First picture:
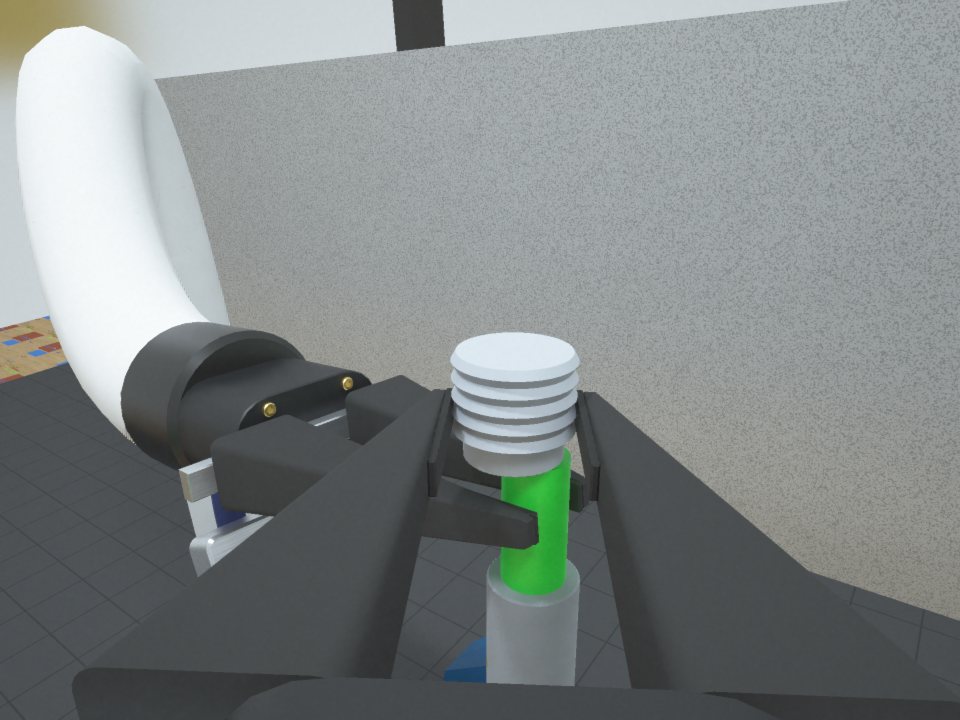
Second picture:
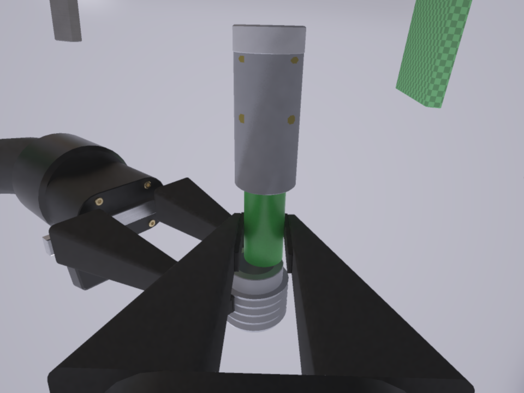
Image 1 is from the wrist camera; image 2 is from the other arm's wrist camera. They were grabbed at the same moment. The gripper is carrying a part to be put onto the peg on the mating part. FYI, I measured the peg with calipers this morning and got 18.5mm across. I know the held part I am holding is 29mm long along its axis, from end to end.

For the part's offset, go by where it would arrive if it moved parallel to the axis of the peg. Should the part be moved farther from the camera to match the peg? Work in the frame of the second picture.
Yes
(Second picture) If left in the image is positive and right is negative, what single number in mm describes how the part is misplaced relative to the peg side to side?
+4.0 mm
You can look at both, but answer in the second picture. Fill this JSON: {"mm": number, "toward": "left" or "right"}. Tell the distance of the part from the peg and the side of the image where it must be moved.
{"mm": 4.0, "toward": "right"}
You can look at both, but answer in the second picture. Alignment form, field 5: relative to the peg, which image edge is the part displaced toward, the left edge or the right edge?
Left edge
